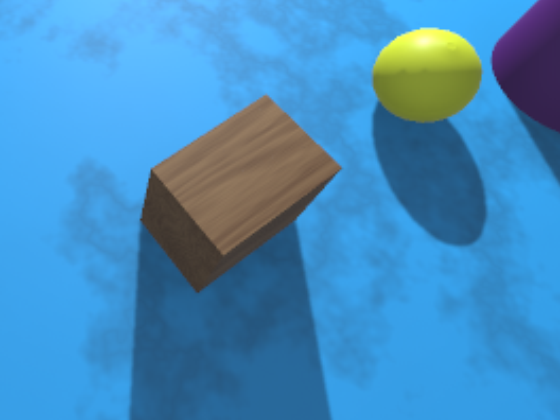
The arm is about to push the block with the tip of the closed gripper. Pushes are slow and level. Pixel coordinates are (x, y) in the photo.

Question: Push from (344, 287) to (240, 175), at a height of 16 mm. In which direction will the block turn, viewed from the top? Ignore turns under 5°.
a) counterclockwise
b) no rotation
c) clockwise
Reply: a
